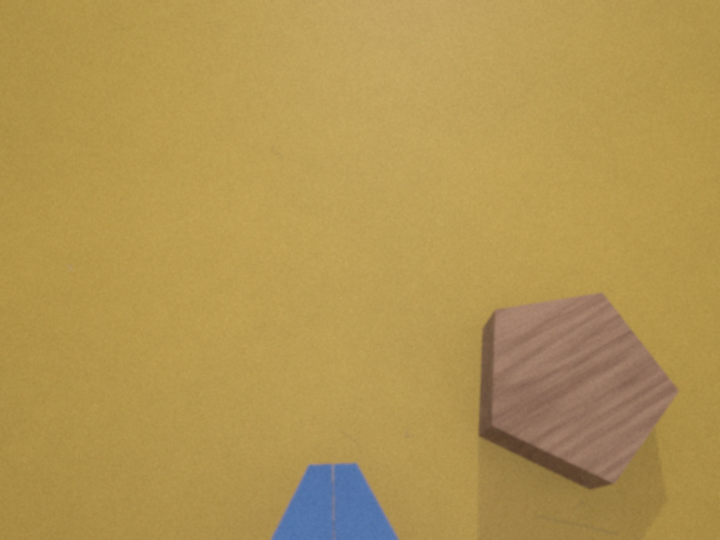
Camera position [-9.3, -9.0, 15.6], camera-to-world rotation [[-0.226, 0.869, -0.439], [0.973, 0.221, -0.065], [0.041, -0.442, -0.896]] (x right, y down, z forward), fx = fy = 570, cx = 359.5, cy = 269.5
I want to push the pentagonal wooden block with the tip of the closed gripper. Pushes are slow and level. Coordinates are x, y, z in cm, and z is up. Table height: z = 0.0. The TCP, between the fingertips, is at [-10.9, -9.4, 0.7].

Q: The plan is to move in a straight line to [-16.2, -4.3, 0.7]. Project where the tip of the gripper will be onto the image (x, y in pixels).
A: [556, 329]

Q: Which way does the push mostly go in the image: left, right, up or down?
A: right

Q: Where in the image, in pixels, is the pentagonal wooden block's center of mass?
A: [565, 383]

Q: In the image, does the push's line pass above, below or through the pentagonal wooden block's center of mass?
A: Above it

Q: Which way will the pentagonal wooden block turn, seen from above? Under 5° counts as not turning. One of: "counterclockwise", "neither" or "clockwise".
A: clockwise
